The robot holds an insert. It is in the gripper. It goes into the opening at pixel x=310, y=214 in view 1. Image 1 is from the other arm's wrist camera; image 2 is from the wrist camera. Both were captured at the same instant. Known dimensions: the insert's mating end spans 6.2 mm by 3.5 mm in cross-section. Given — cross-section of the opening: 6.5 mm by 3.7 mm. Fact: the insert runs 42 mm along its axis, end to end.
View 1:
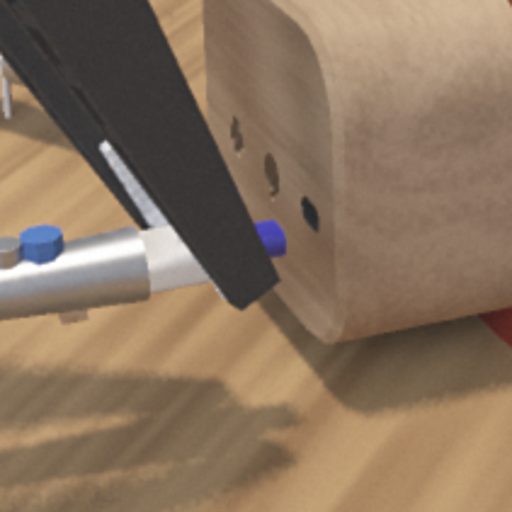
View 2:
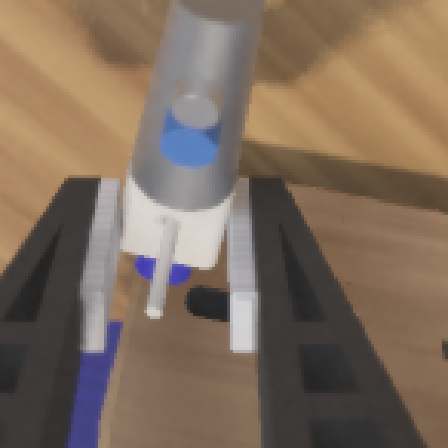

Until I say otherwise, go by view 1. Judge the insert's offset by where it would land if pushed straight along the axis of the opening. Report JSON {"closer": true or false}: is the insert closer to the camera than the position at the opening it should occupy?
{"closer": true}
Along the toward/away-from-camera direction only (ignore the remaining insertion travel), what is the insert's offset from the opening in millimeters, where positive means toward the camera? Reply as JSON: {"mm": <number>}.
{"mm": 6}
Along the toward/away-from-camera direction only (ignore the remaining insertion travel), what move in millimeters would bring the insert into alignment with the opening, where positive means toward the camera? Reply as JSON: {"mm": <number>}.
{"mm": -6}
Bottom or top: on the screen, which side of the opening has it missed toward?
bottom
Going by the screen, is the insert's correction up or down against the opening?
The correction is up on the screen.
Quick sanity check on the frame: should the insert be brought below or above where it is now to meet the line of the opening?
Above
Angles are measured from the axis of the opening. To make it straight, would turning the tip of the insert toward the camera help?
No
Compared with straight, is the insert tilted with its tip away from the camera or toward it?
It's tilted with its tip toward the camera.
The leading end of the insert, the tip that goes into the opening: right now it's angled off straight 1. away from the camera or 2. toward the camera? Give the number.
2
